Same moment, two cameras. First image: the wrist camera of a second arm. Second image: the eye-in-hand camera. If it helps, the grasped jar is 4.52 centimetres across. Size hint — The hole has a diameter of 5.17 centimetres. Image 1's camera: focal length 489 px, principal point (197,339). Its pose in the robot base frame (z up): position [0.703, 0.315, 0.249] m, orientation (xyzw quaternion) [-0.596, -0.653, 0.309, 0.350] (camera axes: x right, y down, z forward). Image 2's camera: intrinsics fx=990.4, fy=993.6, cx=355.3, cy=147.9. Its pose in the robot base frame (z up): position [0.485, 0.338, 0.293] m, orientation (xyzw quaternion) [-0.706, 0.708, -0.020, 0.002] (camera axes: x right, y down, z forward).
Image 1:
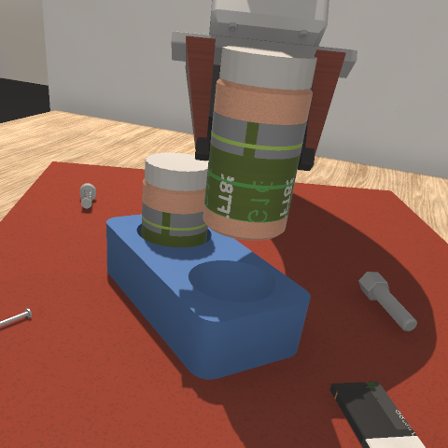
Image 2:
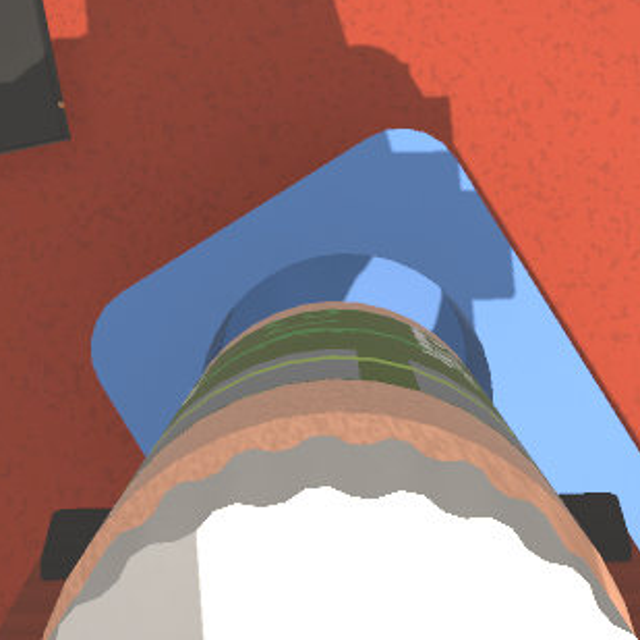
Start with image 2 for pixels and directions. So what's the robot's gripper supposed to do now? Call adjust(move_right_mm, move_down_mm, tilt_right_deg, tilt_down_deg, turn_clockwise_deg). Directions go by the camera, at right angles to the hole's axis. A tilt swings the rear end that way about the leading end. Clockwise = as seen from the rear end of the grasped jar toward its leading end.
adjust(1.9, -0.7, 0, 0, 0)
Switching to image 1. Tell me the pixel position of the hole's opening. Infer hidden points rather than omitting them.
(232,279)
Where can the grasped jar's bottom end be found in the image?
(243,225)
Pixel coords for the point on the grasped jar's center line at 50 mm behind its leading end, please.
(258,127)
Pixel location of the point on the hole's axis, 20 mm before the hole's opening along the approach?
(236,248)
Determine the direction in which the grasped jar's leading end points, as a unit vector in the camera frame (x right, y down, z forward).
[-0.09, 0.82, 0.56]
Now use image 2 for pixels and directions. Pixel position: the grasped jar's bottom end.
(336,459)
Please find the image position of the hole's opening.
(346,401)
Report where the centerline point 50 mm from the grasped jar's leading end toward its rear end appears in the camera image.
(339,615)
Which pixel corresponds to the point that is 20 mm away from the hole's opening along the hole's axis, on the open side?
(348,430)
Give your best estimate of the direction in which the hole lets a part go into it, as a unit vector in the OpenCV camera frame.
[-0.02, 0.03, 1.00]
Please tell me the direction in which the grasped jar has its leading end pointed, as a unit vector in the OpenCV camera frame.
[-0.02, 0.03, 1.00]
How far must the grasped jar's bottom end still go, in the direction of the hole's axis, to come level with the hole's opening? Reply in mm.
33.3 mm
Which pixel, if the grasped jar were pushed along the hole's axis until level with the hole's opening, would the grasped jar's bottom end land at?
(335,406)
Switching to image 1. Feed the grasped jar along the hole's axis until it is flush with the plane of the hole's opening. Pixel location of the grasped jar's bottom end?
(235,279)
